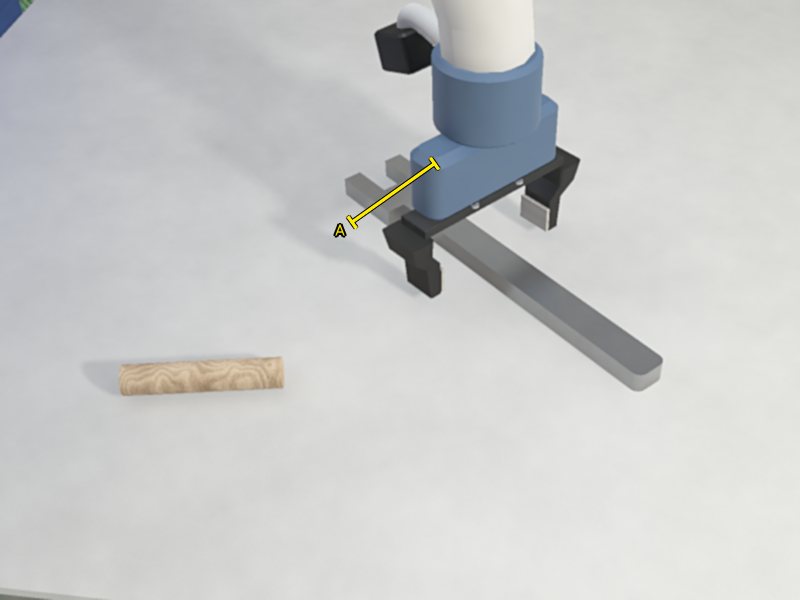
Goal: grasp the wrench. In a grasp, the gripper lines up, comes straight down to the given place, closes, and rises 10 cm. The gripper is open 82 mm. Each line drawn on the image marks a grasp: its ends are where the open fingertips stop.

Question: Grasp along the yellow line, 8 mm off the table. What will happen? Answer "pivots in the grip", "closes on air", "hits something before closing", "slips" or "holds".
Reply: pivots in the grip
